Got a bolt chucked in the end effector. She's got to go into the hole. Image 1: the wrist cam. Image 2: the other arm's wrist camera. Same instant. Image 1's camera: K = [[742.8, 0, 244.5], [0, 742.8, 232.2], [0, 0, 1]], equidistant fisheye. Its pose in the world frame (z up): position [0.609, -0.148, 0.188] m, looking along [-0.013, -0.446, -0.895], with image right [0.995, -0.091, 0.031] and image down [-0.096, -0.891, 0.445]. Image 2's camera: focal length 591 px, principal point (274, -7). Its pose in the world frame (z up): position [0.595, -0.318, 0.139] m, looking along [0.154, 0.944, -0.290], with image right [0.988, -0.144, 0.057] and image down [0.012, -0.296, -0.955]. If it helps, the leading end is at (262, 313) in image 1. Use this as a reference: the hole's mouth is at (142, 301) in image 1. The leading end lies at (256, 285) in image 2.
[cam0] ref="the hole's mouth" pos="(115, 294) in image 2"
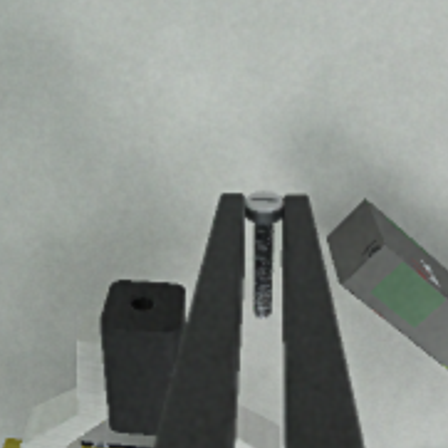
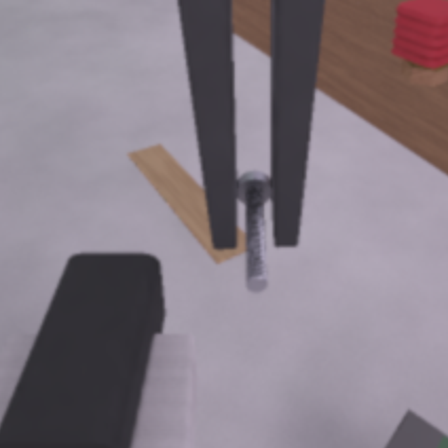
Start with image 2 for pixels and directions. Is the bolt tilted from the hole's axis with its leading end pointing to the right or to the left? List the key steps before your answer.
Leading end at (256, 285)
20 mm back along its center line: (254, 206)
If it were straight, that would be at (259, 206)
The difference has a component of 4.8 px to the left
At about 4.71 px/mm, that's 4.8 / 4.71 = 1.0 mm
Its rear end leans asin(1.0 / 20) = 3° that way, so its leading end points to the right
=> right

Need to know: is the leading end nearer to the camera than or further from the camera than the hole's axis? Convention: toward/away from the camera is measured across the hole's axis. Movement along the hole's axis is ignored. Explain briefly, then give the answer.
Image 2: leading end at (256, 285), hole at (115, 294)
Image 1: leading end at (262, 313), hole at (142, 301)
Let g be the gap along the axis, d the offset away from image 2's camera, and s the offset to the right in image 2
s ≈ 24.8 mm
In image 2 it looks 6.3 mm out along the axis: 0.77 g - 0.64 d + 0.08 s = 6.3
In image 1 it looks -3.4 mm out along the axis: 0.8 g + 0.6 d + 0.01 s = -3.4
Solving: g = 0.3 mm, d = -6.4 mm
=> nearer

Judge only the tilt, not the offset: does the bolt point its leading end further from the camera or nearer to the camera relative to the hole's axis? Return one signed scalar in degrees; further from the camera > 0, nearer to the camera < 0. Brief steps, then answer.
Leading end at (256, 285)
20 mm back along its center line: (254, 206)
If it were straight, that would be at (259, 206)
The difference has a component of 0.1 px nearer to the camera
At about 3.78 px/mm, that's 0.1 / 3.78 = 0.0 mm
Its rear end leans asin(0.0 / 20) = 0° that way
=> 0

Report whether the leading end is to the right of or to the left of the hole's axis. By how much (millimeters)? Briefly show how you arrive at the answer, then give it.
Leading end at (256, 285), hole at (115, 294)
Gap along the axis ≈ 0.2 mm
Pushed straight in, it lands at (256, 286)
Its miss has a component of 138.2 px to the right
Scale that way ≈ 5.56 px/mm
Offset = 138.2 / 5.56 = 24.9 mm
=> right, 24.9 mm
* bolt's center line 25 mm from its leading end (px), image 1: (264, 209)
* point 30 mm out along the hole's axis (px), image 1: (138, 175)
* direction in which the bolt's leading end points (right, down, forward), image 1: [0.00, 0.85, 0.53]
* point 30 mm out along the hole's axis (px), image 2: (148, 183)
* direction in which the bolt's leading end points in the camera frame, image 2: [0.05, 0.38, -0.92]
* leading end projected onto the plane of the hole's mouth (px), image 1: (262, 314)
